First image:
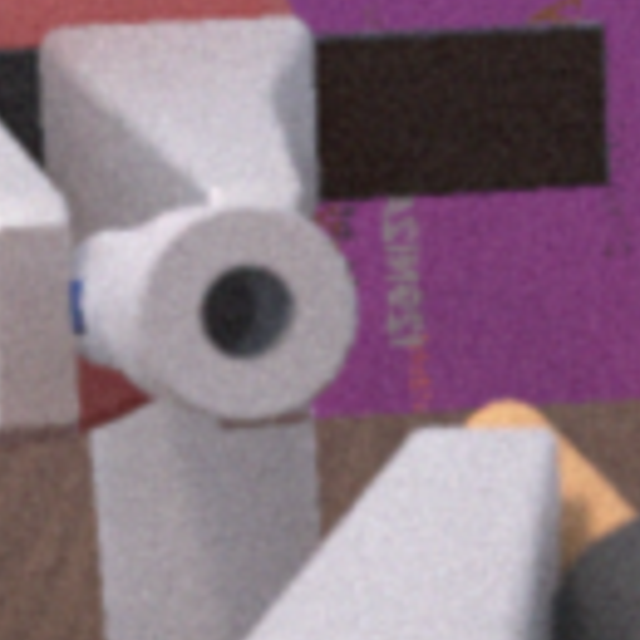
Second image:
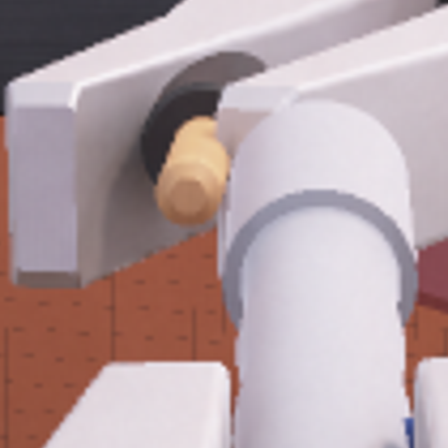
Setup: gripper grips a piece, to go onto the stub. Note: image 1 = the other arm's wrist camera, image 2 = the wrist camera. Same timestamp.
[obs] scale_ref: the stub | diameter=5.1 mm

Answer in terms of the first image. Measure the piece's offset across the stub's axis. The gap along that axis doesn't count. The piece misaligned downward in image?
No

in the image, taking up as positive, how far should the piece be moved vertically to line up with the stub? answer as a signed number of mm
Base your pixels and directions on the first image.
-3.3 mm

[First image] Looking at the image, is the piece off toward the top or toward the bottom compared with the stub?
It's off toward the top of the image.

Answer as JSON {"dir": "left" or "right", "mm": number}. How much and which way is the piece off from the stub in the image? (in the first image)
{"dir": "left", "mm": 9.9}

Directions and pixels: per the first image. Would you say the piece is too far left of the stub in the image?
Yes

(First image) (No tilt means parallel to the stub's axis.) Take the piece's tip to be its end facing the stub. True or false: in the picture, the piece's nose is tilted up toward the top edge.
True
